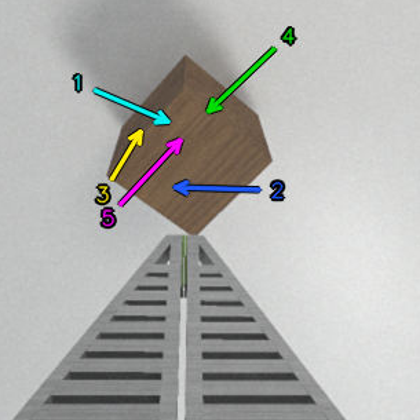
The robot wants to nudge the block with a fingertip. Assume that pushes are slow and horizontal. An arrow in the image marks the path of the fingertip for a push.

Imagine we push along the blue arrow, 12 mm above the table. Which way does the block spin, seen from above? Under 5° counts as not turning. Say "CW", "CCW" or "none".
CW
